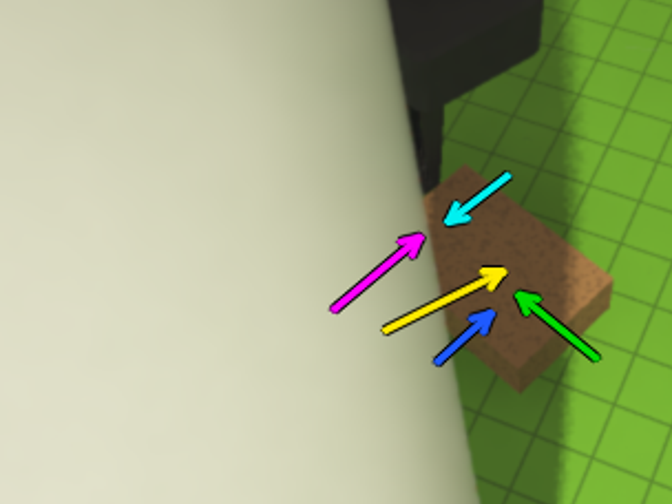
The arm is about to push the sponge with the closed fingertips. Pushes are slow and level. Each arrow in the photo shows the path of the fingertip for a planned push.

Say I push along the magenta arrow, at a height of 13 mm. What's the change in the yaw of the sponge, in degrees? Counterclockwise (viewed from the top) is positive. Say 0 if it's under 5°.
-25
